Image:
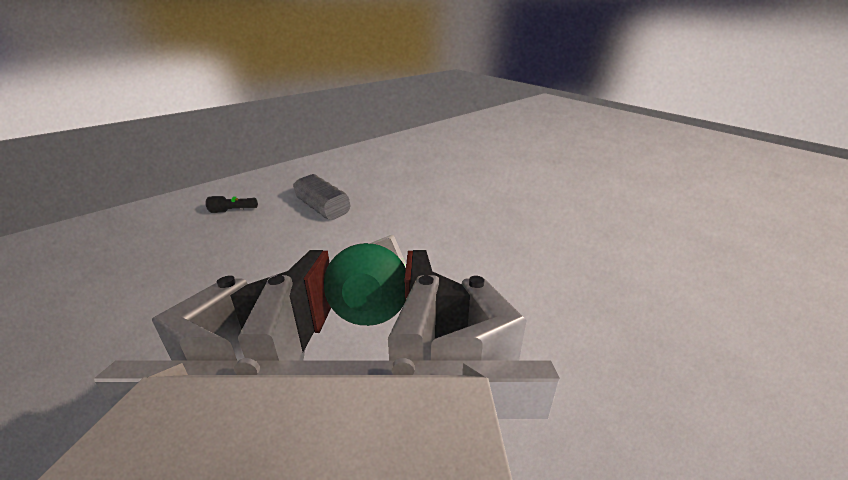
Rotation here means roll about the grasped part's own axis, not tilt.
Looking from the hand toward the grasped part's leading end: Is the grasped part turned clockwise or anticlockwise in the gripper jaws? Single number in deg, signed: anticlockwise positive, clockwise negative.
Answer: 22.1
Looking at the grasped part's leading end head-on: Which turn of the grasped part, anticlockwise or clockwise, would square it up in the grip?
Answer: anticlockwise
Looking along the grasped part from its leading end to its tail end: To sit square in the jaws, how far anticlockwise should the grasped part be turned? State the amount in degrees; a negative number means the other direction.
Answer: 22.1
